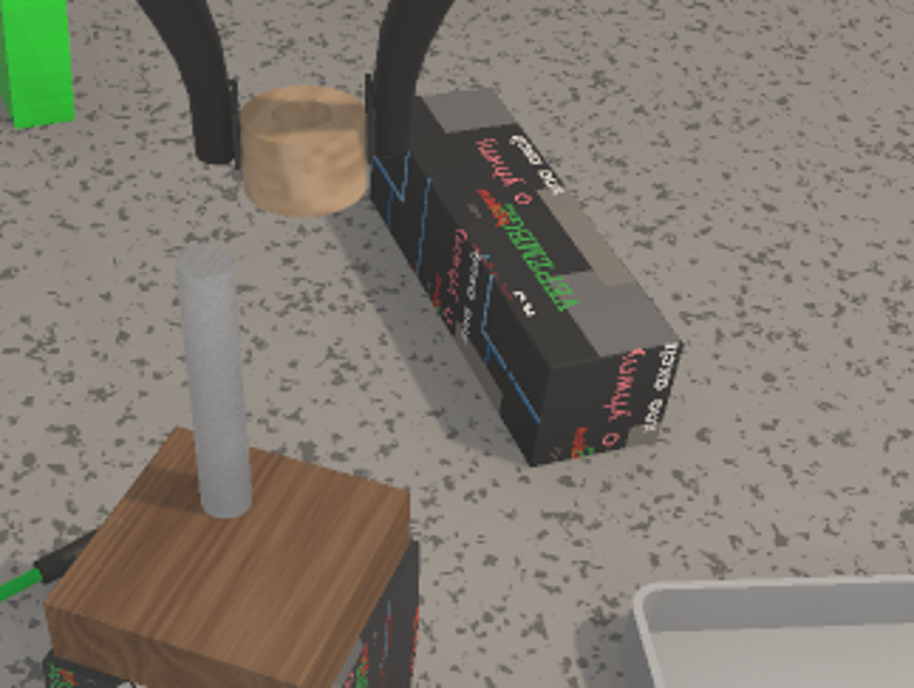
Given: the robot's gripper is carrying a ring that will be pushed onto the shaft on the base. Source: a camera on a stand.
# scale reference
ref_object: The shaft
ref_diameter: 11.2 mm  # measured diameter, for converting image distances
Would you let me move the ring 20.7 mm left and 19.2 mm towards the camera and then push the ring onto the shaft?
Not yet. Swing the ring's rear end 3 deg towards the camera, pivoting on its leading end. Then make that move, and guide it straight on.
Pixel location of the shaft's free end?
[204, 261]
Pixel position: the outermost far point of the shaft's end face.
[204, 244]
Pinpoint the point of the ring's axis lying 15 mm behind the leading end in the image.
[302, 117]
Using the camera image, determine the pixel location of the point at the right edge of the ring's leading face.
[366, 183]
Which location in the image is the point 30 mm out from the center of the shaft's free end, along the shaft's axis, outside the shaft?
[191, 122]
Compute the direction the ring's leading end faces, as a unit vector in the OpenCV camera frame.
[0.01, 0.76, 0.65]
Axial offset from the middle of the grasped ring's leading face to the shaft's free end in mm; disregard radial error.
3.2 mm
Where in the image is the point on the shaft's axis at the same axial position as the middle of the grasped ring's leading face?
[203, 247]
